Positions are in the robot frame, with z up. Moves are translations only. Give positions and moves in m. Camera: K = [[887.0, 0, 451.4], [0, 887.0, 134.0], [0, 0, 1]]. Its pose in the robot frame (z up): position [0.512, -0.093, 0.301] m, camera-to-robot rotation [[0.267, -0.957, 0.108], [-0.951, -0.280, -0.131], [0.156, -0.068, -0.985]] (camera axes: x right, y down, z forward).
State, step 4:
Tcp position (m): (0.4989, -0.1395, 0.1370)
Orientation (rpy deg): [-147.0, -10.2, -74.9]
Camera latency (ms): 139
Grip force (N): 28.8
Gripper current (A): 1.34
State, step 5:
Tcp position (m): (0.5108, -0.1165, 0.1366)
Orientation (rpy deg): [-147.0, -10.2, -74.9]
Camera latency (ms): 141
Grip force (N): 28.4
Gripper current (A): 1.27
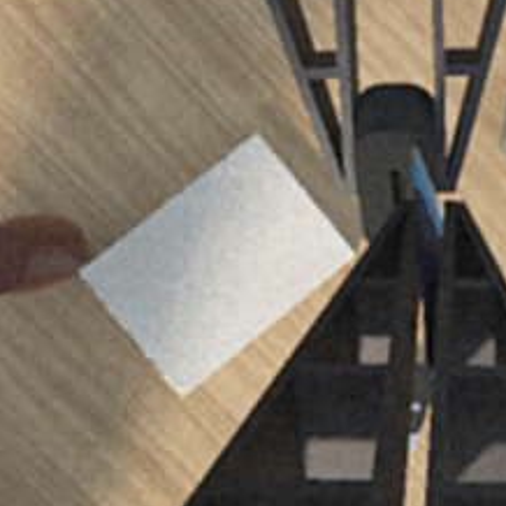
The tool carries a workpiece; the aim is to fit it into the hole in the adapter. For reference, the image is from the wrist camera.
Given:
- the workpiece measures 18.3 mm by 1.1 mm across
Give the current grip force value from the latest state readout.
28.4 N
